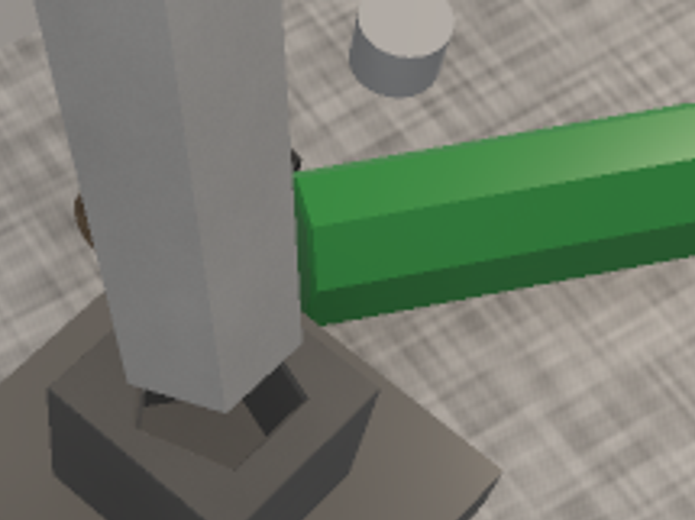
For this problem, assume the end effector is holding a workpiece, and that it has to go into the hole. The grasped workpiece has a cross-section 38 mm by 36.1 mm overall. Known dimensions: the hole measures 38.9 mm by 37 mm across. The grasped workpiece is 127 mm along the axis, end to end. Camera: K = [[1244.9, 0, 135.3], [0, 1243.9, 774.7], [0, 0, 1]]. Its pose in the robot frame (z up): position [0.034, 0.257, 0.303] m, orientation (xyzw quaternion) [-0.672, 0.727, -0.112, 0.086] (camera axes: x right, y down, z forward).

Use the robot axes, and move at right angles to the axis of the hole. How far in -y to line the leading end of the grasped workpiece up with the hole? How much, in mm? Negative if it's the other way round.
1.8
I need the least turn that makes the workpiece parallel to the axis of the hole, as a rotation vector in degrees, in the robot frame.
[10, -8, 0]
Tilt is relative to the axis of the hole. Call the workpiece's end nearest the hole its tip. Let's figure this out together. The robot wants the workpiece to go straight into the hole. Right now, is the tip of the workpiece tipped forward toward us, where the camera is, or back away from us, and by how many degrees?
Forward toward us, 6.1 degrees.
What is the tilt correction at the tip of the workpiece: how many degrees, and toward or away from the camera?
6.1° away from the camera
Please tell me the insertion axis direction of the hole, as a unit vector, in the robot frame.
[0.00, 0.00, -1.00]
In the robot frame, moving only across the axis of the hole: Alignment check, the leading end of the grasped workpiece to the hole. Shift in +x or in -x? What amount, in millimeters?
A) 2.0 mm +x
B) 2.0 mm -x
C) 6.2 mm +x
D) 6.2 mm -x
B
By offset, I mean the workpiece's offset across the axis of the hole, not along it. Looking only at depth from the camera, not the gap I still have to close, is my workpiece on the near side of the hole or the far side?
It's on the far side.
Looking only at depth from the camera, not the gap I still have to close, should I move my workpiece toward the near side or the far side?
Toward the near side.
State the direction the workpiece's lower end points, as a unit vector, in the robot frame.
[-0.15, -0.18, -0.97]
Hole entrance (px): [214, 387]
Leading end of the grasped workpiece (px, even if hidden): [210, 346]
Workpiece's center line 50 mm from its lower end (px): [180, 149]
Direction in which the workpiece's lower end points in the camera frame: [0.16, 0.40, 0.90]
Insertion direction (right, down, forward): [-0.03, 0.28, 0.96]
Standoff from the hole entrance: 12.8 mm
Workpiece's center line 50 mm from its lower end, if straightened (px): [233, 175]
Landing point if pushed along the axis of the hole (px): [205, 380]
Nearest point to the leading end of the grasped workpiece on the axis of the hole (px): [219, 353]
